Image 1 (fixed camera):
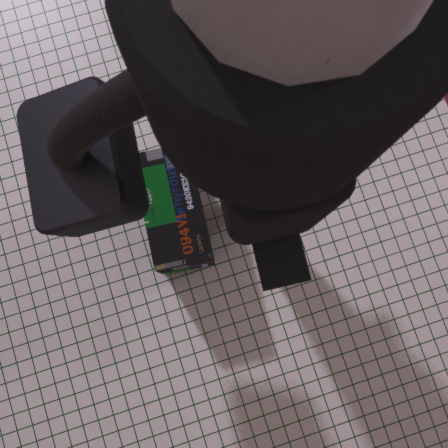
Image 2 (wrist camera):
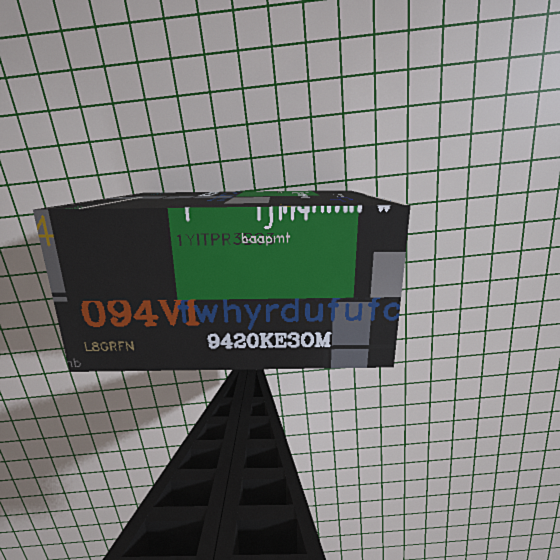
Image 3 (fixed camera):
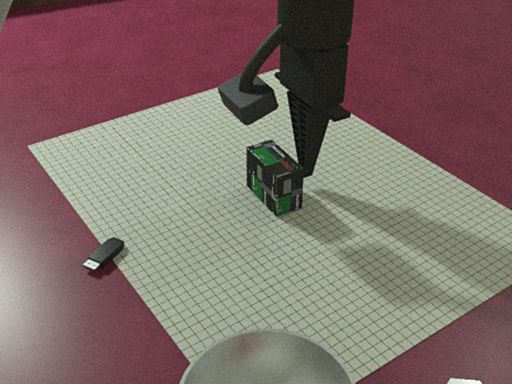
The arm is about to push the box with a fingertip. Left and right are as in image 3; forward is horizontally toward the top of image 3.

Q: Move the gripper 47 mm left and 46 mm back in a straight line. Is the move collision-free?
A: No.
